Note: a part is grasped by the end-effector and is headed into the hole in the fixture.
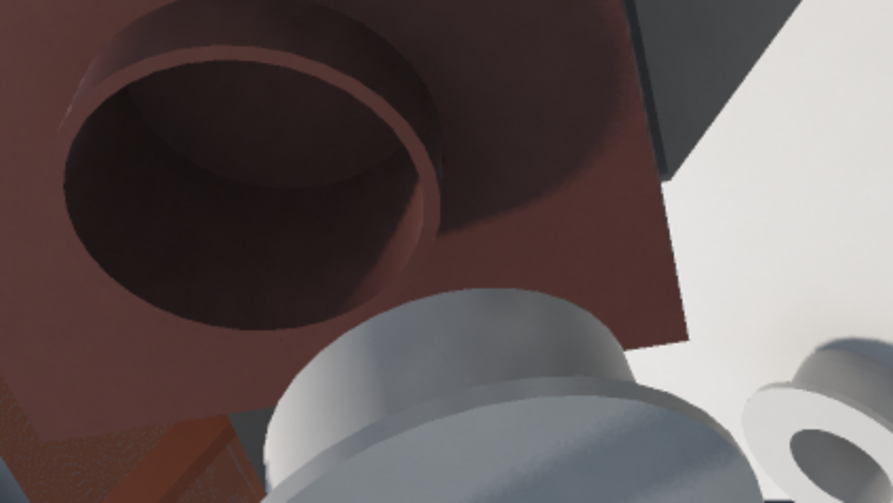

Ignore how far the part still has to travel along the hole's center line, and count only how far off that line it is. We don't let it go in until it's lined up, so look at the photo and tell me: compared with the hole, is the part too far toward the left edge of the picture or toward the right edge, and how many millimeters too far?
Toward the right edge, 25 mm

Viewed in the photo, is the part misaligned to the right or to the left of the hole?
Right

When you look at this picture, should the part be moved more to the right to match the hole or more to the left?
left

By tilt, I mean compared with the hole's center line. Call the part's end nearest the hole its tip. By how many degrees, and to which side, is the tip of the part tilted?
12° to the left

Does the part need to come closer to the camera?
Yes.

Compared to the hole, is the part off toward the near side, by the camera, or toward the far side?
Toward the far side, 9 mm.

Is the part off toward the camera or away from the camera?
away from the camera

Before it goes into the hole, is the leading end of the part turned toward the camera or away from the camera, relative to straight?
away

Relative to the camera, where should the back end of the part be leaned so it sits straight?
Away from the camera
